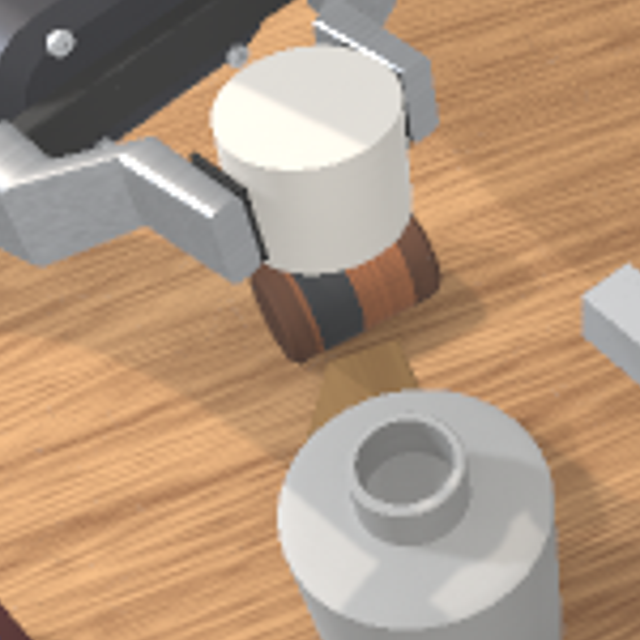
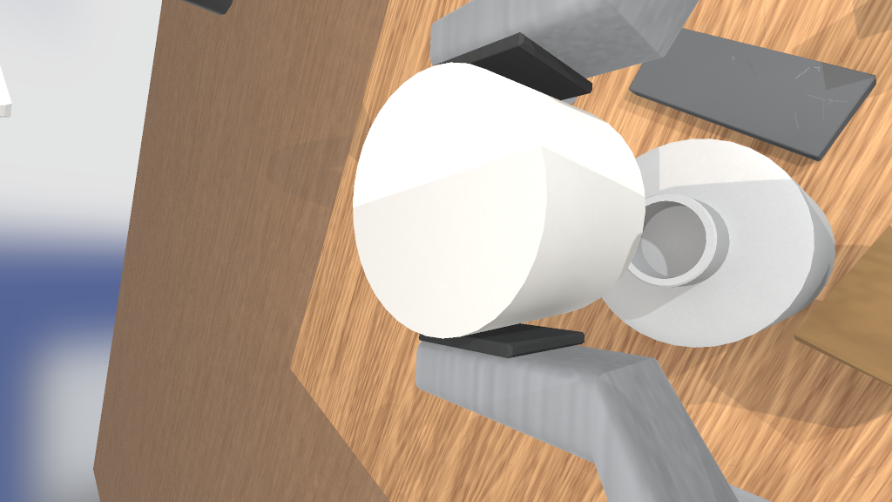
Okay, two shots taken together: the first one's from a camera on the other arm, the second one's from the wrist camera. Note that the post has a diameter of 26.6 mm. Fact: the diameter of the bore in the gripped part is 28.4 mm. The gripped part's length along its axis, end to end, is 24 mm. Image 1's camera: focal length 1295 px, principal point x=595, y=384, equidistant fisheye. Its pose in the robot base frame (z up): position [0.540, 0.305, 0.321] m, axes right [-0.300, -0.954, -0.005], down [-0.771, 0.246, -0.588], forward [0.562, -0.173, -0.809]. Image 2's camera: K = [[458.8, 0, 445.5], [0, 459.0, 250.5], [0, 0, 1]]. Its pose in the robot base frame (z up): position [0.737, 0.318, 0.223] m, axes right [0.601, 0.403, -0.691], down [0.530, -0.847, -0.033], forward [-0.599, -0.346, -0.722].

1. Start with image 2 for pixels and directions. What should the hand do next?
Swing the gripped part's back end 3° up in the image, pivoting on its leading end. Move the gripped part 2 mm down in the image and 7 mm away from the camera. Then guide it straight on.
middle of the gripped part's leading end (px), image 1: x=323, y=209
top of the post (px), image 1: x=404, y=461
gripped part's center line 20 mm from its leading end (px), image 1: x=309, y=121
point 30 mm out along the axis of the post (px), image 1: x=385, y=379
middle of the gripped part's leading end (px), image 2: x=542, y=211
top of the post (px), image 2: x=662, y=239
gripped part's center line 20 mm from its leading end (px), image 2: x=452, y=204
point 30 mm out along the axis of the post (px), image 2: x=618, y=233
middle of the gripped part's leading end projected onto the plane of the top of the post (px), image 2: x=690, y=237
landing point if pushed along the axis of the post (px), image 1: x=380, y=445
